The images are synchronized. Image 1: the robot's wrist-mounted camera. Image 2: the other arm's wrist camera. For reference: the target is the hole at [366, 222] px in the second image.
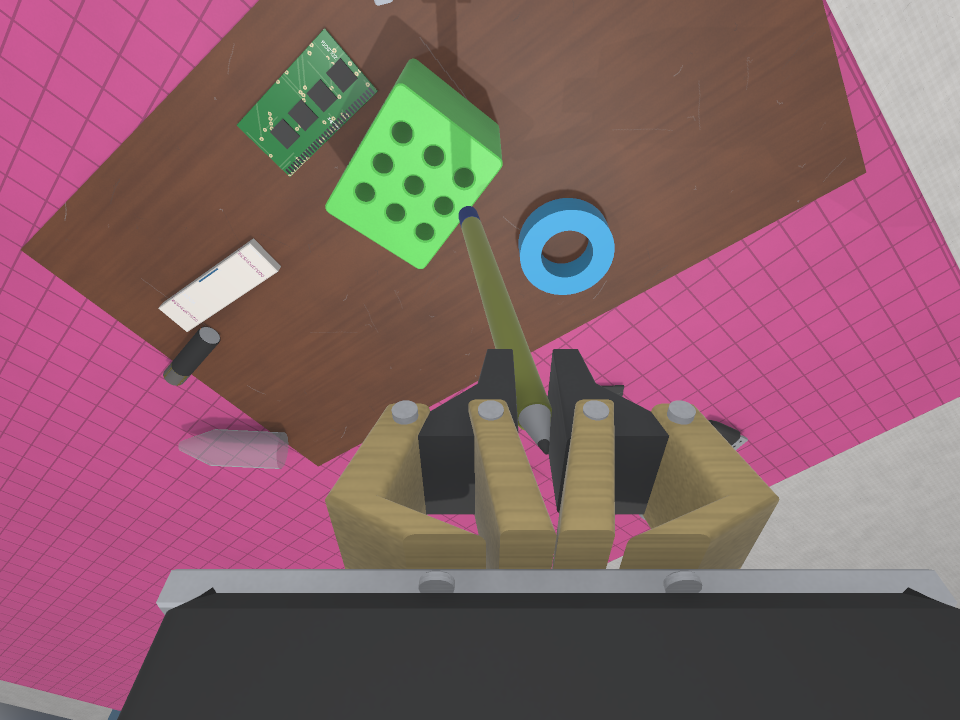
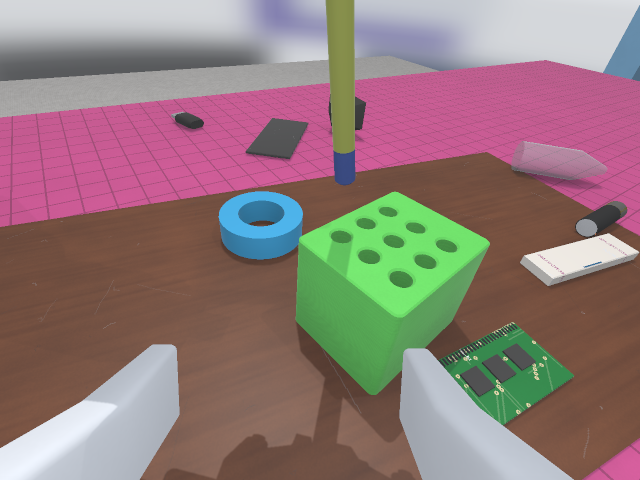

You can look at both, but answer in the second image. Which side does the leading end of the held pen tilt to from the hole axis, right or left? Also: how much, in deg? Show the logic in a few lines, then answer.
Leading end at (345, 181)
50 mm back along its center line: (341, 37)
If it were straight, that would be at (363, 35)
The difference has a component of 21.5 px left
At about 3.3 px/mm, that's 21.5 / 3.3 = 6.5 mm
Its rear end leans asin(6.5 / 50) = 7° that way, so its leading end points right
So: Right, 7°

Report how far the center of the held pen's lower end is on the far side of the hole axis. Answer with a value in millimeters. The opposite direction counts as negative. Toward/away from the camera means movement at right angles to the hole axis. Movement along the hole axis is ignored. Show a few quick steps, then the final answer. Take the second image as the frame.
The second image: leading end at (345, 181), hole at (366, 222)
The first image: leading end at (467, 214), hole at (443, 206)
Let g be the gap along the axis, d the offset away from the second image's camera, and s the offset to the right in the second image
s ≈ -11.5 mm
In the second image it looks 14.5 mm out along the axis: 0.82 g + 0.57 d + 0.03 s = 14.5
In the first image it looks 1.7 mm out along the axis: 0.39 g + 0.9 d + 0.18 s = 1.7
Solving: g = 21.7 mm, d = -5.2 mm
So: -5.2

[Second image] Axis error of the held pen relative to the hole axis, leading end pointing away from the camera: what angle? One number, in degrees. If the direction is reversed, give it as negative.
5
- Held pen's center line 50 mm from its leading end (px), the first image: (483, 263)
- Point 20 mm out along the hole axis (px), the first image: (441, 225)
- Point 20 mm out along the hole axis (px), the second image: (373, 182)
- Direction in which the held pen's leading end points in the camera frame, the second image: [0.07, 0.74, 0.67]
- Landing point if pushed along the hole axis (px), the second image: (339, 224)
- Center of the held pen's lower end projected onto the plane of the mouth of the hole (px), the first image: (468, 194)

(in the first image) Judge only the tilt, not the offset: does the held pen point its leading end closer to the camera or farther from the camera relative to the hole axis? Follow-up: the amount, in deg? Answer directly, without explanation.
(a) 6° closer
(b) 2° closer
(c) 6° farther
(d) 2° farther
c

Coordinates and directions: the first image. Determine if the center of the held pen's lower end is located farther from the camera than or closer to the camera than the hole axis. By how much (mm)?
Closer, 6.8 mm

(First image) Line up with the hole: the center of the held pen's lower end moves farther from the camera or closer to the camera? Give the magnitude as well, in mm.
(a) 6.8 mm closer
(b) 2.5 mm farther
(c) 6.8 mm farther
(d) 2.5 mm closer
c
